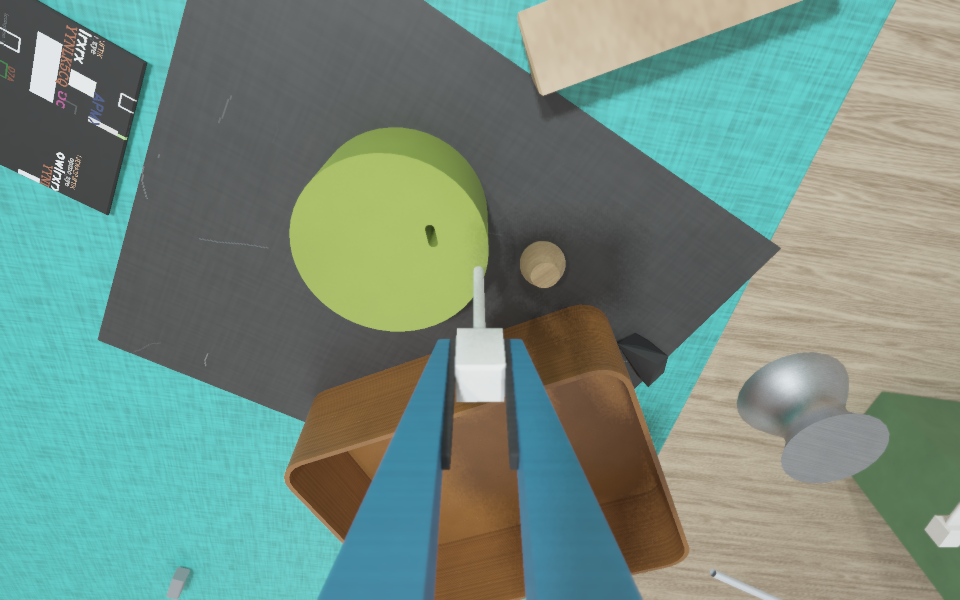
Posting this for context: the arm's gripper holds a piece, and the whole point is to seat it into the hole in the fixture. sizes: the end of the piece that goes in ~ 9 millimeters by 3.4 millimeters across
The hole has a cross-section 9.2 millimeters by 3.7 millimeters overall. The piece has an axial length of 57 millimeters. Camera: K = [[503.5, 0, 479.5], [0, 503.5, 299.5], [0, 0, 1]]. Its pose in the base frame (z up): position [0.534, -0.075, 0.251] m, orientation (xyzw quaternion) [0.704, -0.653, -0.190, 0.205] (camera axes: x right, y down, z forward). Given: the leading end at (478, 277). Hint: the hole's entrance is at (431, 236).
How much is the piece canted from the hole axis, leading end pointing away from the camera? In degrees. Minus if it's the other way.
0
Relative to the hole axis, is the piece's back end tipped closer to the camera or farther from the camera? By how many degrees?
0 deg
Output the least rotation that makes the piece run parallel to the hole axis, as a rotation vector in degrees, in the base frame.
[-1, 0, 0]
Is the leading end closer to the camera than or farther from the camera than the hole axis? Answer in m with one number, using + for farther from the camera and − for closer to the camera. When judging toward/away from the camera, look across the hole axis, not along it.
0.0057
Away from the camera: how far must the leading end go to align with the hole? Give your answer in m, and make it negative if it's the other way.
-0.0057
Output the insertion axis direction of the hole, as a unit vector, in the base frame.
[0.00, 0.00, -1.00]
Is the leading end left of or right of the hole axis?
Right
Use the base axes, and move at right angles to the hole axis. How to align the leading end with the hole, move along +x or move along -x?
+x
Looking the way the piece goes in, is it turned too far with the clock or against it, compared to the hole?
With it
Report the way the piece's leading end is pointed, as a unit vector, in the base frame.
[0.00, 0.01, -1.00]
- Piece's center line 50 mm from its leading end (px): (480, 369)
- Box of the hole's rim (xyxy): [424, 224, 438, 247]
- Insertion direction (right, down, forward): [0.00, -0.54, 0.84]
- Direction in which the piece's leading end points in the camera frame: [-0.01, -0.53, 0.84]
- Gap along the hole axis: 0.0174 m
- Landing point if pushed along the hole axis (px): (478, 254)
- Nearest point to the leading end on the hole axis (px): (427, 257)
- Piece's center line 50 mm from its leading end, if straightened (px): (478, 369)
